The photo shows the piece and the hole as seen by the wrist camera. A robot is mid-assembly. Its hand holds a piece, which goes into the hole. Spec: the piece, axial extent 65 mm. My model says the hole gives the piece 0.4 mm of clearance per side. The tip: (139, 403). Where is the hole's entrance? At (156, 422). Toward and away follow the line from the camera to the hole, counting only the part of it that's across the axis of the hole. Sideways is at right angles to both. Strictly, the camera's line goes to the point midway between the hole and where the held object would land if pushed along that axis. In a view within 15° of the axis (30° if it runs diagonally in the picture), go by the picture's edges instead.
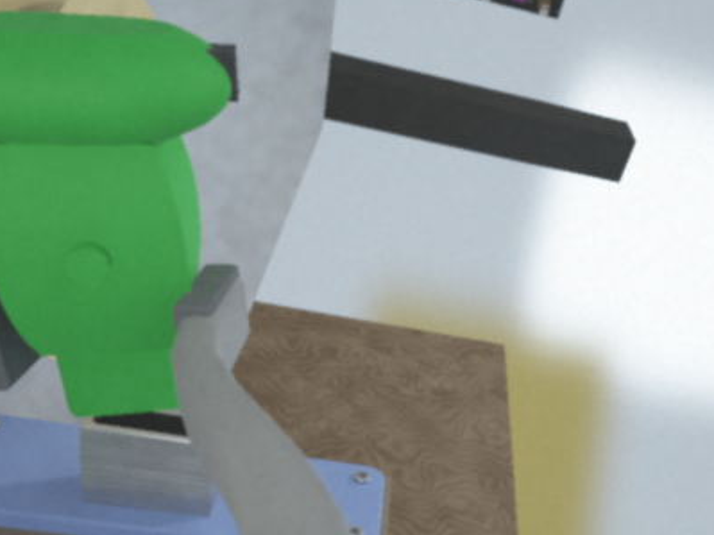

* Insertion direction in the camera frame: [-0.23, 0.87, 0.44]
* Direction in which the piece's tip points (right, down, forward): [-0.08, 0.87, 0.48]
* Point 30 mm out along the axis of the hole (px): (160, 291)
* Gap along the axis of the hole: 11.7 mm
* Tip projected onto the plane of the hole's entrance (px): (138, 453)
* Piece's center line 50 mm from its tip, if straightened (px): (144, 134)
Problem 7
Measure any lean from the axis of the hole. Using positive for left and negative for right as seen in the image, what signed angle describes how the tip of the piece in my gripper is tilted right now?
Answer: -9°
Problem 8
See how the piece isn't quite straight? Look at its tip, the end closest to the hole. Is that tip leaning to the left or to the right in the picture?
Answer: Right
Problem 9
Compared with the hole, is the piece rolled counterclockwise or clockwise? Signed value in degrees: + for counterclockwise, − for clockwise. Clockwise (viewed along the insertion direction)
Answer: 12
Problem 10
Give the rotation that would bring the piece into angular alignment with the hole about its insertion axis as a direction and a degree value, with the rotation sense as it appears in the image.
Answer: clockwise 12 deg
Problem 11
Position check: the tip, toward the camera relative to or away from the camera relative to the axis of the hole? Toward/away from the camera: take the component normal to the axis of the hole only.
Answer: Toward
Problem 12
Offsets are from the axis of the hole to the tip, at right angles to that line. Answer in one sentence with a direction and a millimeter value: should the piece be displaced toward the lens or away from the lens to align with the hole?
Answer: It should be displaced 9.8 mm away from the lens.
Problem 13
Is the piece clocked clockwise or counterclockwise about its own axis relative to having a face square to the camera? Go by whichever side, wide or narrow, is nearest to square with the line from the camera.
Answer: Clockwise
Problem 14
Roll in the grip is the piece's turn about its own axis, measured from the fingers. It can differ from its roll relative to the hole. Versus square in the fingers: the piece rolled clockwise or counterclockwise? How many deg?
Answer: Counterclockwise, 12°
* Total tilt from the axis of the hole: 9°
